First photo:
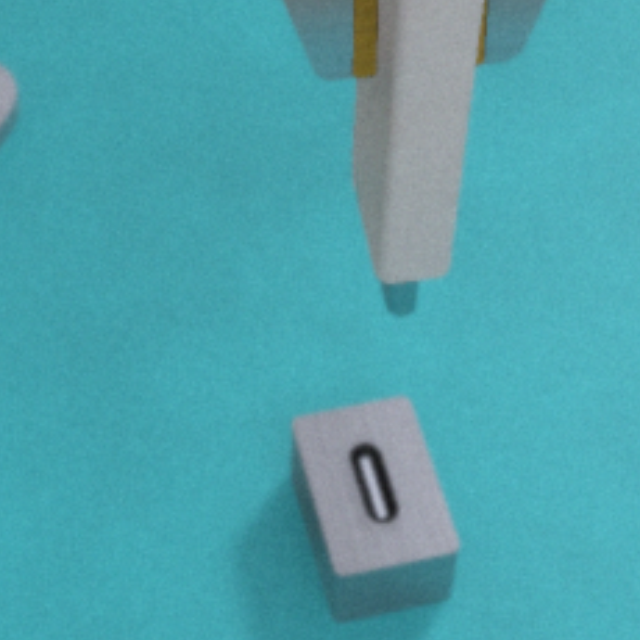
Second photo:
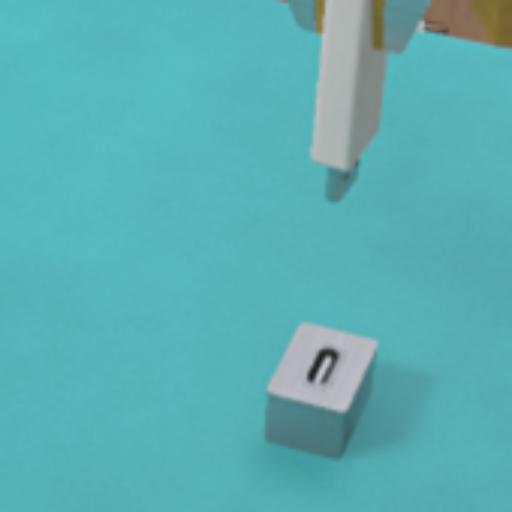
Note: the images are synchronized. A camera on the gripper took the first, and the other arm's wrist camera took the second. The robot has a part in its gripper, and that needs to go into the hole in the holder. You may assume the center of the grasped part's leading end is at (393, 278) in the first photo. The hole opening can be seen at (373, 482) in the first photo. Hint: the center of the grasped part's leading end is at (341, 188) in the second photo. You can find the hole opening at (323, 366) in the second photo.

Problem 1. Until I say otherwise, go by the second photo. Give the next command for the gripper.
Roll the part 5° counterclockwise, as seen from its upper end. Then slide it straight in.
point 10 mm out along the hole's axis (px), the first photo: (379, 424)
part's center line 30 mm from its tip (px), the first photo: (418, 13)
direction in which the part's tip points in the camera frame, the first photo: [-0.01, 0.64, 0.77]
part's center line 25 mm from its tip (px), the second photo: (357, 32)
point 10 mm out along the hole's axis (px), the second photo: (328, 312)
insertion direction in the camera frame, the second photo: [0.00, 0.81, 0.59]
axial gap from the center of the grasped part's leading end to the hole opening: 31.6 mm
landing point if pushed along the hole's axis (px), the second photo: (322, 365)
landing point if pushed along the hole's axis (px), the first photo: (374, 483)

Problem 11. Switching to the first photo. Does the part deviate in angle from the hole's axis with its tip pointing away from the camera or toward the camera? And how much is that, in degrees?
0°
